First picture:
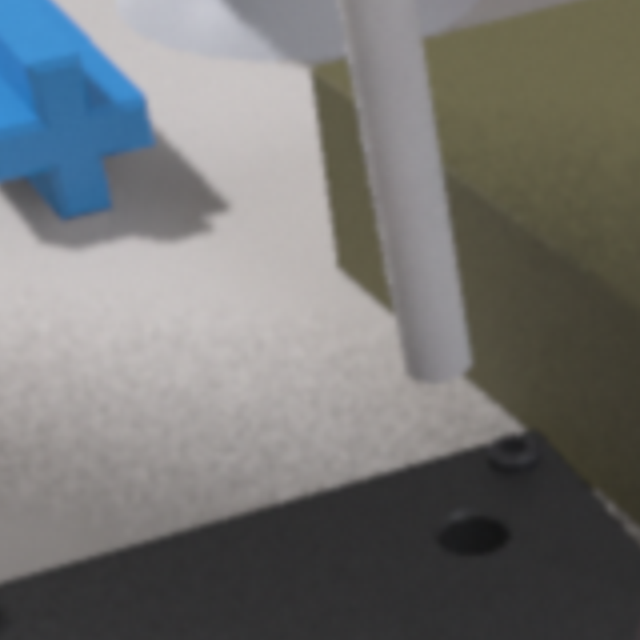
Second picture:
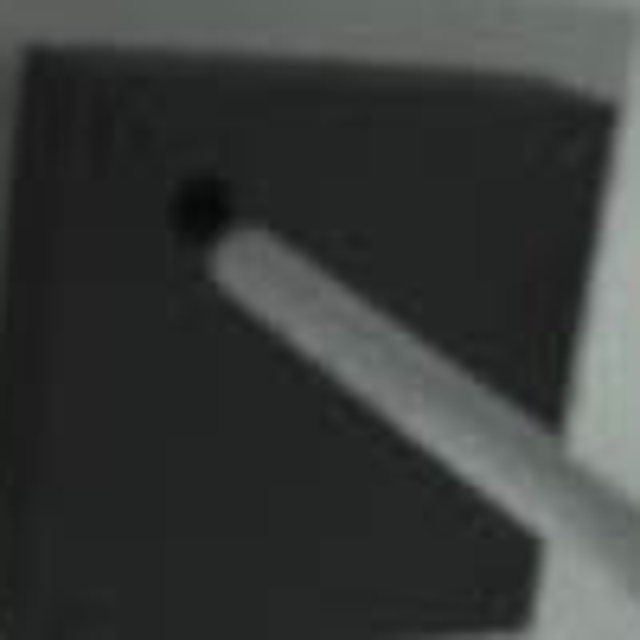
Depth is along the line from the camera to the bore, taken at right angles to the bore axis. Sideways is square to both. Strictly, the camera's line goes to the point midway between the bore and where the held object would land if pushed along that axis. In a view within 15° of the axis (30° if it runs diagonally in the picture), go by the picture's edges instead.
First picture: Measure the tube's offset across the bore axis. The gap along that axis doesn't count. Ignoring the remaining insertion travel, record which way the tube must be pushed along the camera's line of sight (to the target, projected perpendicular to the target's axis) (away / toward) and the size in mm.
Toward, 3.0 mm
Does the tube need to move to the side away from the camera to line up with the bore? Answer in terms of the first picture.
No
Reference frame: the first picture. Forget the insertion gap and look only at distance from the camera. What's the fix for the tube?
Move it toward the camera.
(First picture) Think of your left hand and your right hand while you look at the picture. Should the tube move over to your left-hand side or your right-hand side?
It should move over to the right-hand side.
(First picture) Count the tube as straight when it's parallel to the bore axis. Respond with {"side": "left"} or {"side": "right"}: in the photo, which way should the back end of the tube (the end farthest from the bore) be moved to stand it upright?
{"side": "right"}
